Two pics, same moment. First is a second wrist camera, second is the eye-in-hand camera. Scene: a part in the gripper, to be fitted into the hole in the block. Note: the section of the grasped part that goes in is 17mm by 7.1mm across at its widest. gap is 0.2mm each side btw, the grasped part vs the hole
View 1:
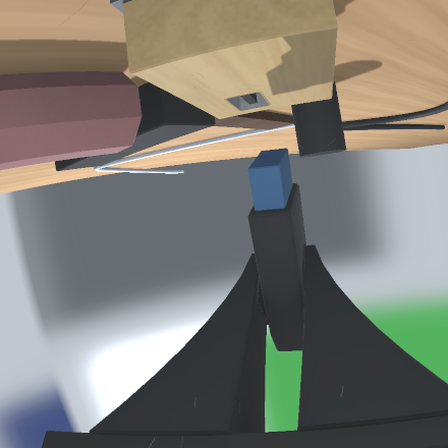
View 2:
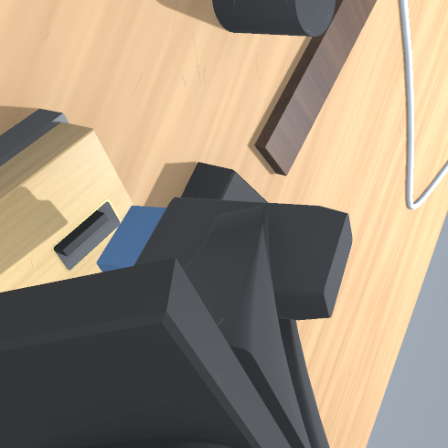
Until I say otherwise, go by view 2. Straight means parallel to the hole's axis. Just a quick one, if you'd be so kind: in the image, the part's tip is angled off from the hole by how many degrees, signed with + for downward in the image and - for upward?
+13°

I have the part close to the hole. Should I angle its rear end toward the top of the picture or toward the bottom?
Bottom

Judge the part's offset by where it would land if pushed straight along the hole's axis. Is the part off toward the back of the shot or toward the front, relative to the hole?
Toward the front

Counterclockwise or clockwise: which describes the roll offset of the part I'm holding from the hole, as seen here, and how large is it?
Counterclockwise, 4°.

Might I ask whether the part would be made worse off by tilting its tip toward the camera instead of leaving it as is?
Yes

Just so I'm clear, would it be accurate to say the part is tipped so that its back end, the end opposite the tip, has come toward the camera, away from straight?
No

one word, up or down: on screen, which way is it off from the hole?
up

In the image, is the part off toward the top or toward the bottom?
Top

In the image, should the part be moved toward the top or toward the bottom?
Bottom
